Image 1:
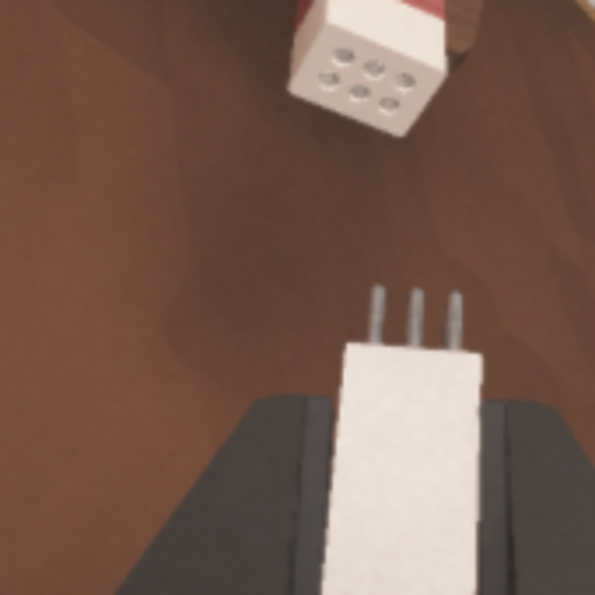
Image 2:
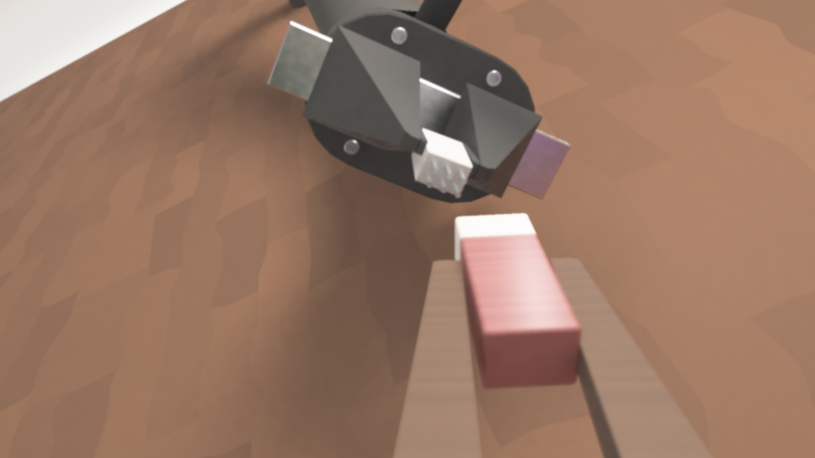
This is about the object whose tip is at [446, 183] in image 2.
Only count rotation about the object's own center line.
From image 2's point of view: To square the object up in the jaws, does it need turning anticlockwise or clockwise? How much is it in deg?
3° clockwise
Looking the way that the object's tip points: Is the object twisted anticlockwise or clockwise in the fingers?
clockwise
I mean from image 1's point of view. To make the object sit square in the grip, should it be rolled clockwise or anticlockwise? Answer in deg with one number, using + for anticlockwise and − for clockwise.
3
